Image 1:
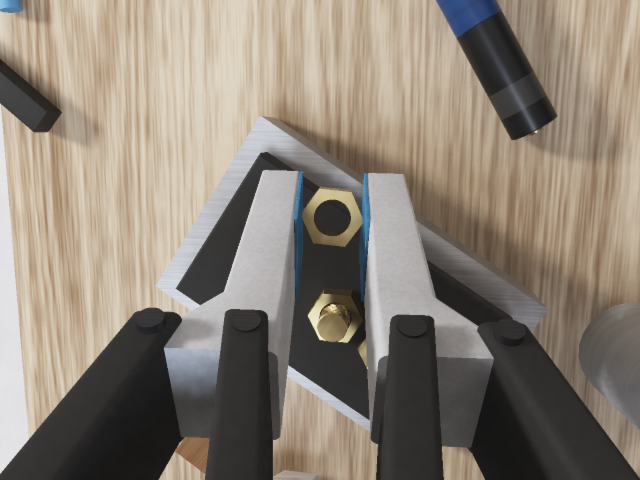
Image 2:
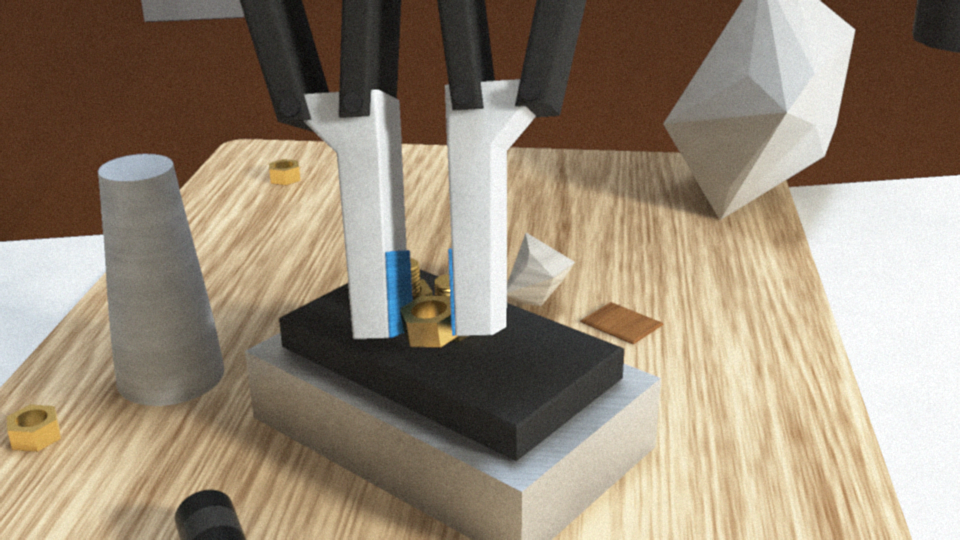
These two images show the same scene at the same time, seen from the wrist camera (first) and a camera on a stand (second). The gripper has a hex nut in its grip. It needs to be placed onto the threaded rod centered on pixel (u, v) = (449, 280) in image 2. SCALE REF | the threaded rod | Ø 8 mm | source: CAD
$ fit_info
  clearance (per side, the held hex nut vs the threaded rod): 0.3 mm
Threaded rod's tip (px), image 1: (331, 327)
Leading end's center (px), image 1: (332, 214)
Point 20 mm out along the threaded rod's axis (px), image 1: (322, 356)
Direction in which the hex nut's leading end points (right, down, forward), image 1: [0.02, -0.16, 0.99]
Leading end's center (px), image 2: (432, 333)
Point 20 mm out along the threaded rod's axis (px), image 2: (447, 211)
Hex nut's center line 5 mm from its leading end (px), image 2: (429, 315)
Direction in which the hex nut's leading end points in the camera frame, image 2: [0.11, 0.88, 0.45]
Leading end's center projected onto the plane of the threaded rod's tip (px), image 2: (432, 336)
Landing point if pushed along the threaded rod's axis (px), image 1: (332, 213)
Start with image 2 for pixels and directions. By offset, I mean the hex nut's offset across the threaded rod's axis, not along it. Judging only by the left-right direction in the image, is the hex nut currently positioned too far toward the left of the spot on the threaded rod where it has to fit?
Yes
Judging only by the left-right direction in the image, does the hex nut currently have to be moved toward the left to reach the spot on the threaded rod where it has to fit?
No
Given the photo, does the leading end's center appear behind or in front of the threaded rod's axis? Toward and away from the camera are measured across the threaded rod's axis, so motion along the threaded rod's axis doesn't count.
In front
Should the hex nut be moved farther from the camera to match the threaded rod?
Yes
